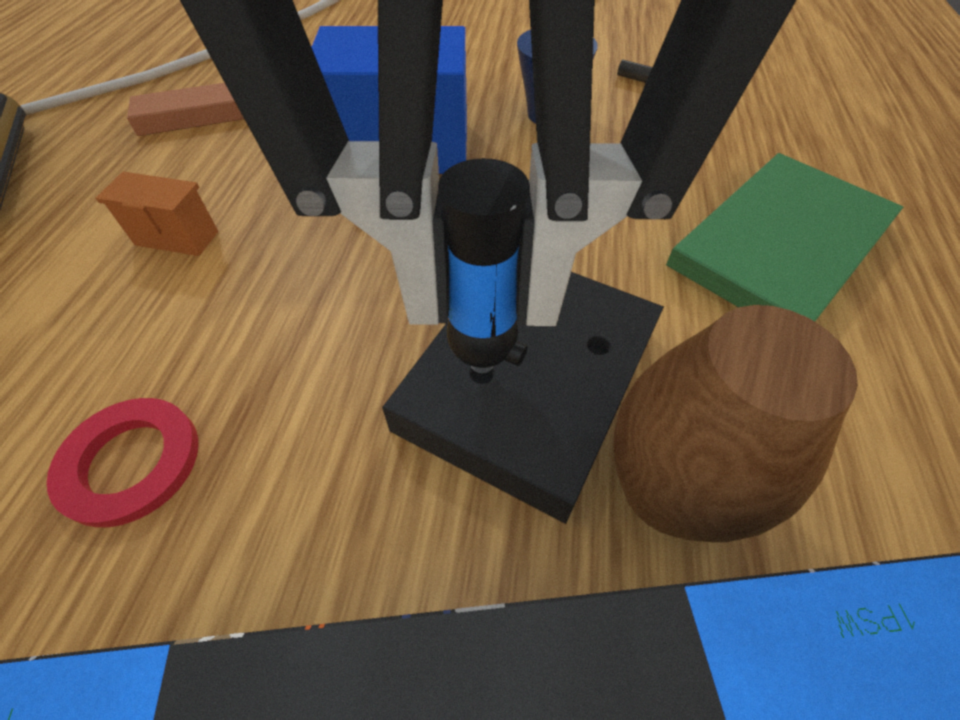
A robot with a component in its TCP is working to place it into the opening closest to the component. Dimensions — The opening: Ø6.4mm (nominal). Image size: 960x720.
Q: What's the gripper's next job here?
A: It's lined up and straight, so push it straight in.
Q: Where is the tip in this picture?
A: [482, 363]
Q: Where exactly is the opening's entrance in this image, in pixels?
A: [481, 373]
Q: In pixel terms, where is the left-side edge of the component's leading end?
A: [470, 363]
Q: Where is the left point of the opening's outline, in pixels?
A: [470, 373]
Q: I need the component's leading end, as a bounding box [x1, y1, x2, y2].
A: [470, 354, 493, 373]
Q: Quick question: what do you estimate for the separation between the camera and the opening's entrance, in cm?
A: 13.6 cm
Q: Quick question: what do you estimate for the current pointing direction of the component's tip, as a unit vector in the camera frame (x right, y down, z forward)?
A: [0.00, 0.58, 0.82]
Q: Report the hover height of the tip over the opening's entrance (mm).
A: 4.4 mm
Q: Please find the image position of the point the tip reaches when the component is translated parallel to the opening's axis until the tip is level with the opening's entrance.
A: [481, 373]
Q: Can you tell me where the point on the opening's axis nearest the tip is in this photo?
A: [482, 363]
